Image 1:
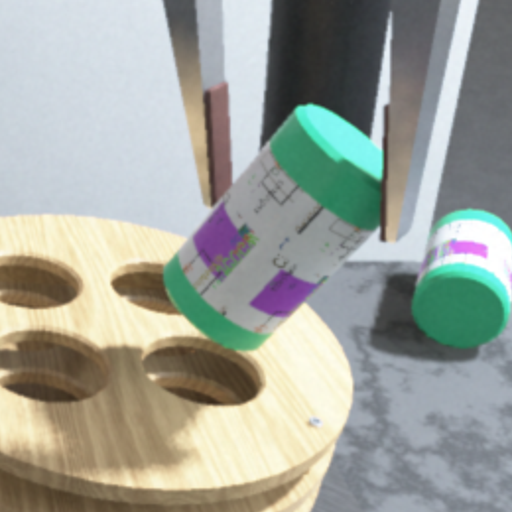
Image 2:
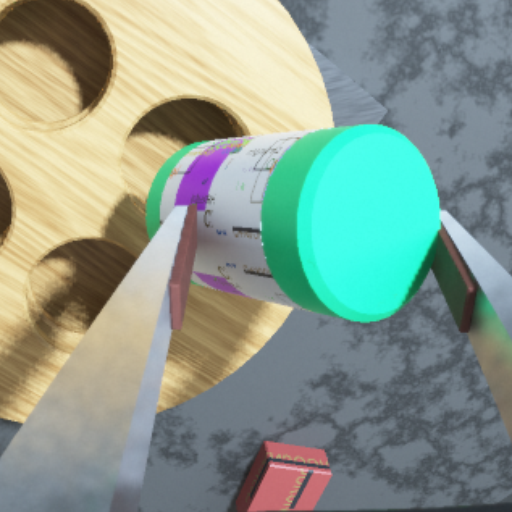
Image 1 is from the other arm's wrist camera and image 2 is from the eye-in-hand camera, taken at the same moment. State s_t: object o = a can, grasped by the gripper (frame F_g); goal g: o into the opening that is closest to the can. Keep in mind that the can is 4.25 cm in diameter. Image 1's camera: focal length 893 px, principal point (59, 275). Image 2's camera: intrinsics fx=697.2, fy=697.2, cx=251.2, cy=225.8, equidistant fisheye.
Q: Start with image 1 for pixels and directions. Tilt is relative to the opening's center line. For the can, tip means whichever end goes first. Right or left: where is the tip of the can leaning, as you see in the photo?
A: left
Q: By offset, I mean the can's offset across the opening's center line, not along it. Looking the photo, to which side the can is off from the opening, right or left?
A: Left
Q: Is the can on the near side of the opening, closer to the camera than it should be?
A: Yes
